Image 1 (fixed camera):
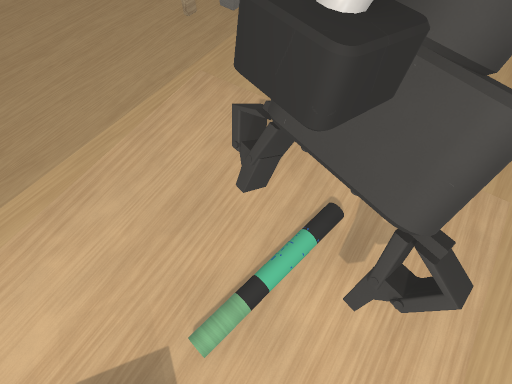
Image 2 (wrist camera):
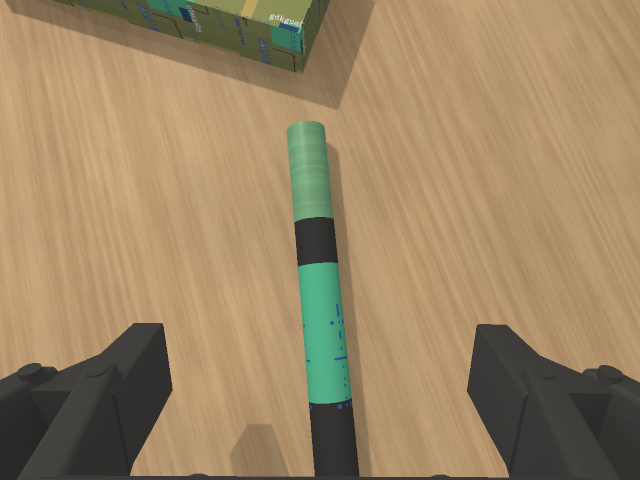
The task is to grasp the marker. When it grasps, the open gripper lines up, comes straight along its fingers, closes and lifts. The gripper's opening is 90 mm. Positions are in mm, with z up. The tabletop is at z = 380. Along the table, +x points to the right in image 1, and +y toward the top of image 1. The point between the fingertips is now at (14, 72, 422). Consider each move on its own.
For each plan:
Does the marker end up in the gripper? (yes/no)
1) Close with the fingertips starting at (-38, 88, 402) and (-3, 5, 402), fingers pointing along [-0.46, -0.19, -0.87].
no
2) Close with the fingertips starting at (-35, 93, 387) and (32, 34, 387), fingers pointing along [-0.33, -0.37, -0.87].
yes
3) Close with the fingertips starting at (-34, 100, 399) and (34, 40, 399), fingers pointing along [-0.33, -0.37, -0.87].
no
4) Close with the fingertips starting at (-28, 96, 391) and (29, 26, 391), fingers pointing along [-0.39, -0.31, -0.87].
yes
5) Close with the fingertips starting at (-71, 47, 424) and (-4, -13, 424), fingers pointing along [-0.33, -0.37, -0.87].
no
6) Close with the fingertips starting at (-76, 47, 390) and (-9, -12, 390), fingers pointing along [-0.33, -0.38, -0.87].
yes
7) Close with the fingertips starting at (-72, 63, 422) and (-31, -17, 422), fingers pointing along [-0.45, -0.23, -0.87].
no
